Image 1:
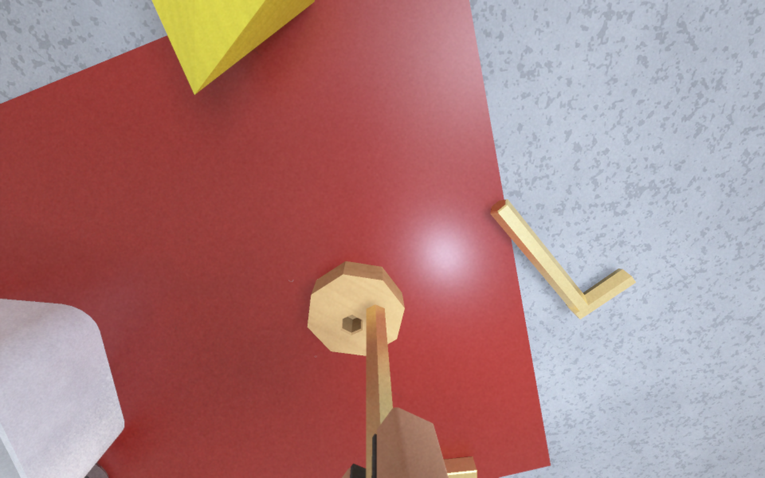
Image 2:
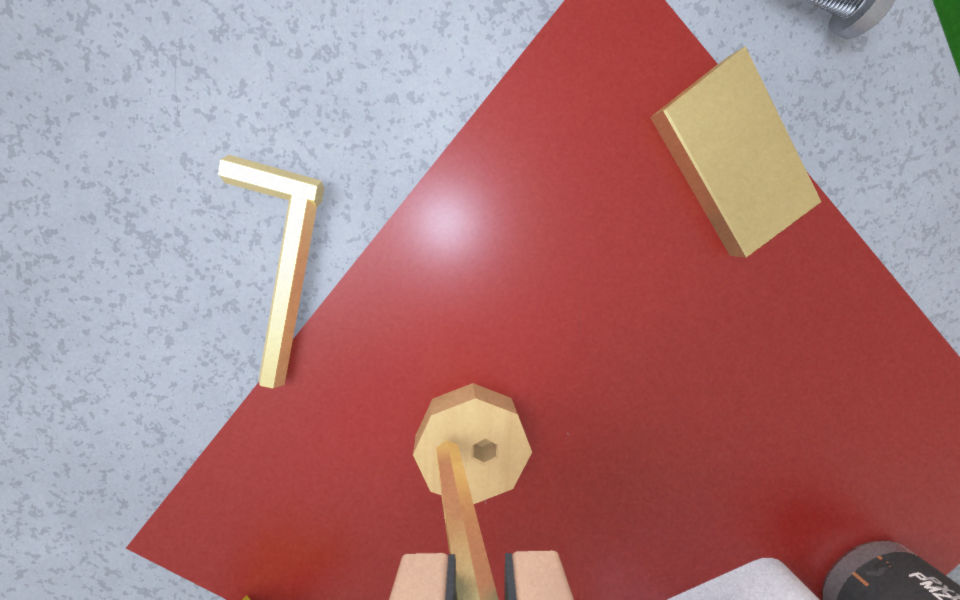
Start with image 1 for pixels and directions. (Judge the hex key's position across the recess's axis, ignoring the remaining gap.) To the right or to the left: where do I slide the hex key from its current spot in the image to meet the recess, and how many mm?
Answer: To the left, 10.0 mm
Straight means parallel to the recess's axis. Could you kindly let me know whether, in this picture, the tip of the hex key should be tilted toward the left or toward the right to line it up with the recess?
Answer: The tip should be tilted toward the right.
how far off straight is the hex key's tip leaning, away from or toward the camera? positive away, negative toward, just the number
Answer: -7°
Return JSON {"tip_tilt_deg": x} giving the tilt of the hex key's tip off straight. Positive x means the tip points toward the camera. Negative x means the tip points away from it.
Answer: {"tip_tilt_deg": 7}
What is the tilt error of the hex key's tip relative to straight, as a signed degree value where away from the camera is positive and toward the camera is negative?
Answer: -7°
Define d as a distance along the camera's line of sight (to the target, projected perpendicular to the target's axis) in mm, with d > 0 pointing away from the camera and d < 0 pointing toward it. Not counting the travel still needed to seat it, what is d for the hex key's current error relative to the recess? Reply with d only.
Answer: -10.4
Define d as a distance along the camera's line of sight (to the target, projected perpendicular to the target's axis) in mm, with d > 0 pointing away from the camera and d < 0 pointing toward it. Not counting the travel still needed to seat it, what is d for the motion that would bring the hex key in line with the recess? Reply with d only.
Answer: 10.4
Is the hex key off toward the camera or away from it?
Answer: toward
